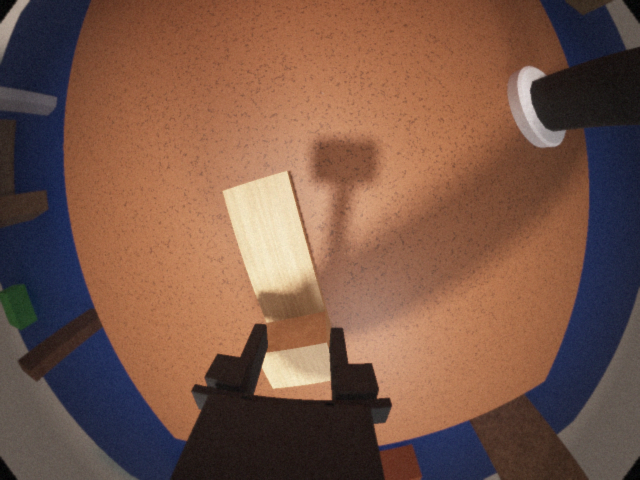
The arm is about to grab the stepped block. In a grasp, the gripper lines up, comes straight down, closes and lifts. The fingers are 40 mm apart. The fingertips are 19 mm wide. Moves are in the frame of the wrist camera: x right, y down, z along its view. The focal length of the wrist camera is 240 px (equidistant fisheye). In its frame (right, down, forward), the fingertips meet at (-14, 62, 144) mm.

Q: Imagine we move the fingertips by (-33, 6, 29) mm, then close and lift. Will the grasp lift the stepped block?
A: No.

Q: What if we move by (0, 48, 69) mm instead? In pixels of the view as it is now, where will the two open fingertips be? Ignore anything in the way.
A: (285, 353) and (326, 355)

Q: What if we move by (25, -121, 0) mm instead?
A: (306, 146) and (369, 150)
